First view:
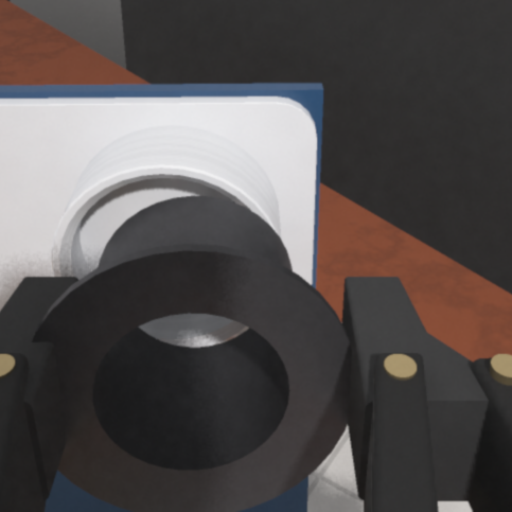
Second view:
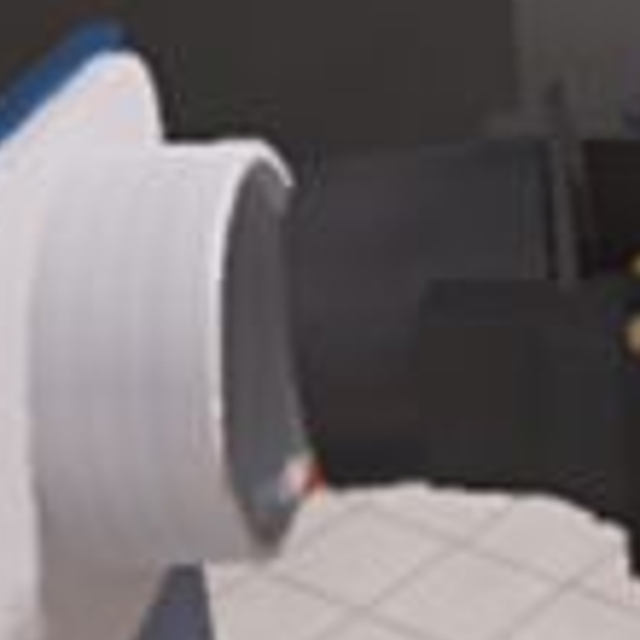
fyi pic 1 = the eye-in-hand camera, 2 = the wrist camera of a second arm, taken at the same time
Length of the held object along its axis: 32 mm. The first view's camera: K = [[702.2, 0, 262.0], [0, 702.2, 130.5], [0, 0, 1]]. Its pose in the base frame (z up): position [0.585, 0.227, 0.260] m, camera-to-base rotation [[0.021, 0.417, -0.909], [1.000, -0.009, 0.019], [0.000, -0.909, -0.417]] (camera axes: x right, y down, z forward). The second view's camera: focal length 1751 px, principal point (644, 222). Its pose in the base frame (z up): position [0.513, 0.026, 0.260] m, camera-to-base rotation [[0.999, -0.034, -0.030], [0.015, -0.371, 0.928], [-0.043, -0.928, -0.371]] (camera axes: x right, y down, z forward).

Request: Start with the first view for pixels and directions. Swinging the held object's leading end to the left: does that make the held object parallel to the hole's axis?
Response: no

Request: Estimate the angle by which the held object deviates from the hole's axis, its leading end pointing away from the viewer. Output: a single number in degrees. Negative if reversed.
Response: 4

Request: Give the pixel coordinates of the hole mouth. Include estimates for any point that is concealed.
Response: (167, 268)

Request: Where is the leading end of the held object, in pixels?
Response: (195, 283)

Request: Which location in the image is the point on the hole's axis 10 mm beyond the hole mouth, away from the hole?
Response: (162, 298)

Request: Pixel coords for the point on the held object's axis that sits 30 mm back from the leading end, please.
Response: (192, 386)

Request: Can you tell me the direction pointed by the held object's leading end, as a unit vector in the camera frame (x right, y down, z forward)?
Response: [-0.07, -0.36, 0.93]

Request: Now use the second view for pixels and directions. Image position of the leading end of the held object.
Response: (323, 327)

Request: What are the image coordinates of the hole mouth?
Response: (270, 350)

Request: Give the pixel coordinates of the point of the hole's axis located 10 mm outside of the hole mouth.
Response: (355, 348)

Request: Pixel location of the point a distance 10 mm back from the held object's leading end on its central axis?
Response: (405, 318)

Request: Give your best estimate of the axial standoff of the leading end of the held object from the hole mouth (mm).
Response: 5.0 mm

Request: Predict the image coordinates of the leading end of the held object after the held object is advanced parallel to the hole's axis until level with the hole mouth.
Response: (281, 328)

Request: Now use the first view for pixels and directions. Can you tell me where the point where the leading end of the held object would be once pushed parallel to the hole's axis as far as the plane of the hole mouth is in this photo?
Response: (197, 268)

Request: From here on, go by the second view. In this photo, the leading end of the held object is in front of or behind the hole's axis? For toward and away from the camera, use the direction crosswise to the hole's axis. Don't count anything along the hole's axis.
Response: behind

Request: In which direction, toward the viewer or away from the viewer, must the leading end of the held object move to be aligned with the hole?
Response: toward
